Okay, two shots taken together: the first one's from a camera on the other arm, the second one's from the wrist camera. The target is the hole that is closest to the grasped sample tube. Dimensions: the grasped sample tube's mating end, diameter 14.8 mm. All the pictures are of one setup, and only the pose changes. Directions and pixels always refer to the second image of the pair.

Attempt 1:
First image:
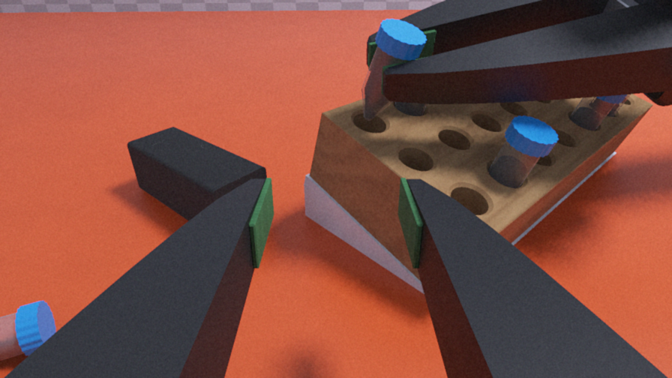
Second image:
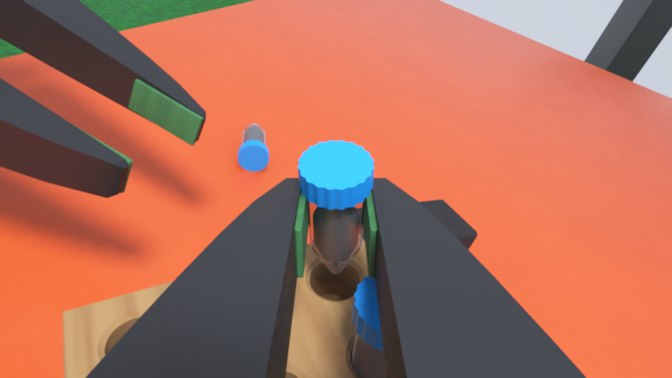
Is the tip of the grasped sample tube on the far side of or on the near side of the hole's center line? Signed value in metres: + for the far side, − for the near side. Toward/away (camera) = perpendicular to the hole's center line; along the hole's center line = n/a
0.002
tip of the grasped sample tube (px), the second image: [336, 269]
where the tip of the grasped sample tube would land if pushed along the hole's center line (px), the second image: [335, 272]
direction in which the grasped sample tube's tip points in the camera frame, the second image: [0.00, 0.72, 0.69]
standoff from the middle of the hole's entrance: 0.002 m

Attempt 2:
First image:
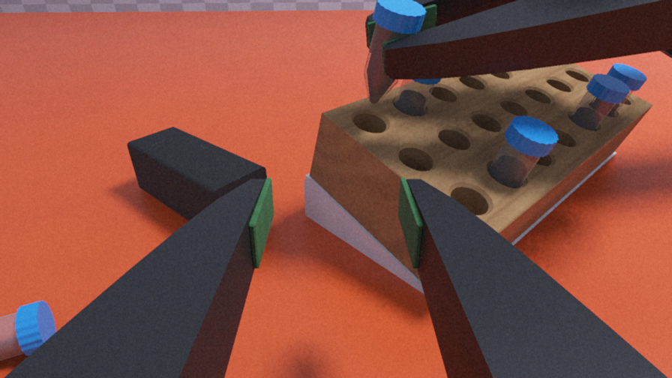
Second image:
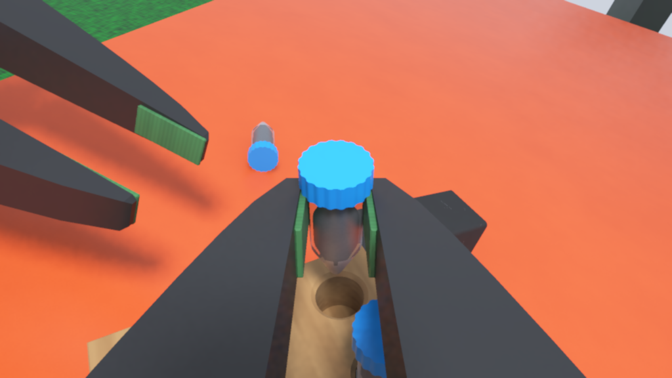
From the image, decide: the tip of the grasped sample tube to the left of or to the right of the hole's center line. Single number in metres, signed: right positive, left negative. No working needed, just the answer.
-0.001
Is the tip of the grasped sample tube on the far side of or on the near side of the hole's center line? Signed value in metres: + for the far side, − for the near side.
0.002
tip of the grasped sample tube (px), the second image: [336, 269]
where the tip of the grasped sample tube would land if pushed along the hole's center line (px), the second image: [336, 288]
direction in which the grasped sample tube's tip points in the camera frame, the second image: [0.00, 0.72, 0.69]
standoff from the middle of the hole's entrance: 0.010 m

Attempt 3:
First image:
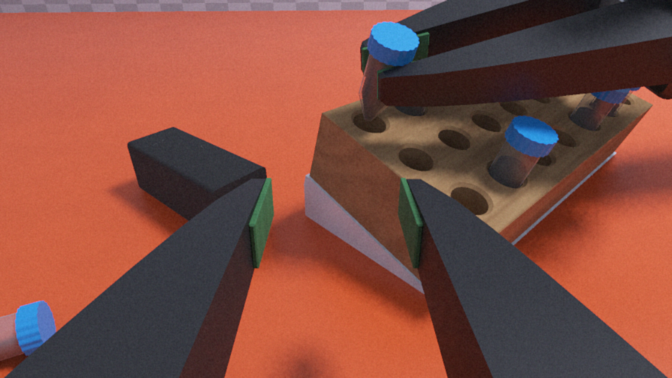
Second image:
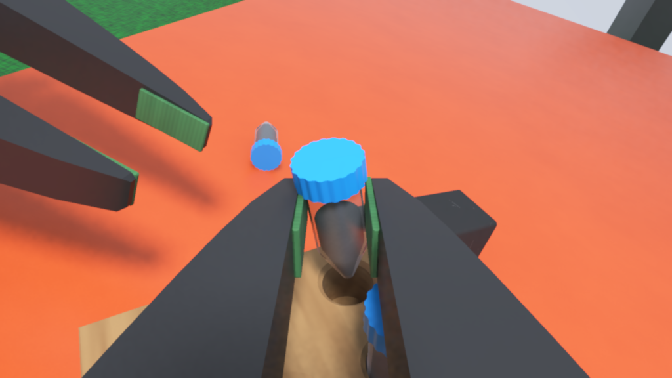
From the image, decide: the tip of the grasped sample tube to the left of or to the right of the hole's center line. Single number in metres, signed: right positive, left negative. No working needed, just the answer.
0.000
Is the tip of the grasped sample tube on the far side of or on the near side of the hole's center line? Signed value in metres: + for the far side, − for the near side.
0.002
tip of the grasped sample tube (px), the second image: [347, 273]
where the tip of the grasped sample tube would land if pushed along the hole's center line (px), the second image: [347, 276]
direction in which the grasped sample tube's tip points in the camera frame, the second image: [0.14, 0.78, 0.62]
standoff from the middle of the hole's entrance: 0.001 m
